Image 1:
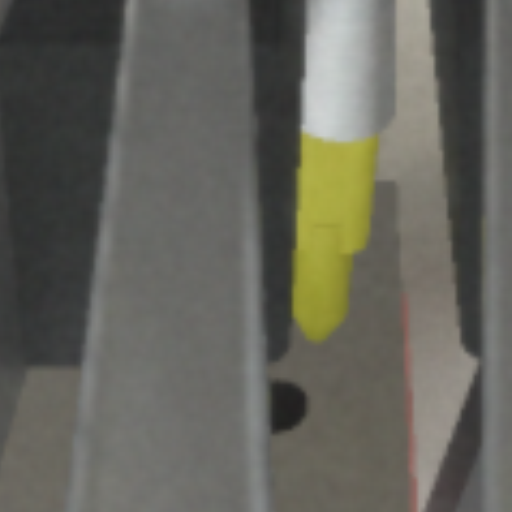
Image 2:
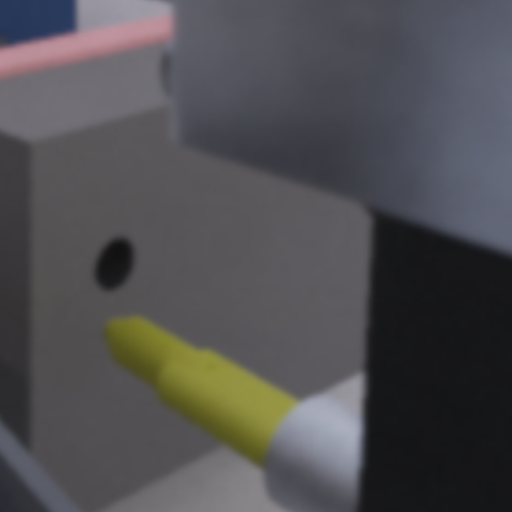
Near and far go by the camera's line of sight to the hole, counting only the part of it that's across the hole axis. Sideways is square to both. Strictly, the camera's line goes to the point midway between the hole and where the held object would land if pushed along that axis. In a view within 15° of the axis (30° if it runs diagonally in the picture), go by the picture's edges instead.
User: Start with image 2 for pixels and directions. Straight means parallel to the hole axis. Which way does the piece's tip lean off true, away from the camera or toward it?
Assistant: Away
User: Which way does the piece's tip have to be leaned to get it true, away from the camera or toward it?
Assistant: Toward
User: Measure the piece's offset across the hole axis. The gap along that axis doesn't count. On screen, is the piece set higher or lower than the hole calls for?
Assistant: lower
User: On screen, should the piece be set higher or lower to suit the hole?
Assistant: higher
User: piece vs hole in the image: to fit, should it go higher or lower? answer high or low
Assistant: high
